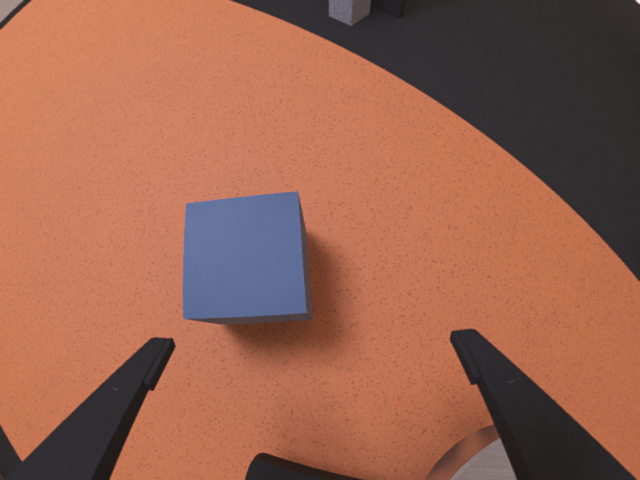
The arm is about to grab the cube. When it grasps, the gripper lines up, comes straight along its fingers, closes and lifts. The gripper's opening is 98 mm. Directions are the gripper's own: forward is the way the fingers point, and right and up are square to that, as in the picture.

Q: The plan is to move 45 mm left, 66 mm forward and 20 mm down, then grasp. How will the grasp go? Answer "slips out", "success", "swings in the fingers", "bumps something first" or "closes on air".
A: success

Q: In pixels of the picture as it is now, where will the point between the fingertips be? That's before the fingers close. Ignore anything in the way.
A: (234, 292)

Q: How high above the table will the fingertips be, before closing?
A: 49 mm

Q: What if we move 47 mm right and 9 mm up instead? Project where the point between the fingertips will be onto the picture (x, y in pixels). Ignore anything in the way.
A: (450, 314)

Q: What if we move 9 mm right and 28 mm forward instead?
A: (332, 297)
